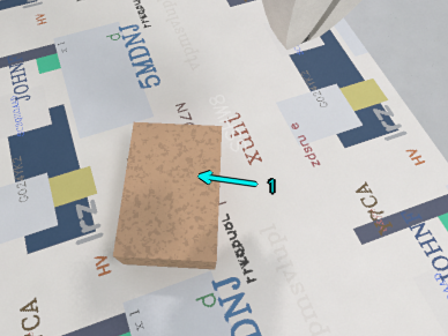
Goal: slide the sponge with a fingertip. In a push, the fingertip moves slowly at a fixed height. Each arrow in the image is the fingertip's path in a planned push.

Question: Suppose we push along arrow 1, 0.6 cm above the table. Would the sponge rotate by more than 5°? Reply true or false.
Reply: true
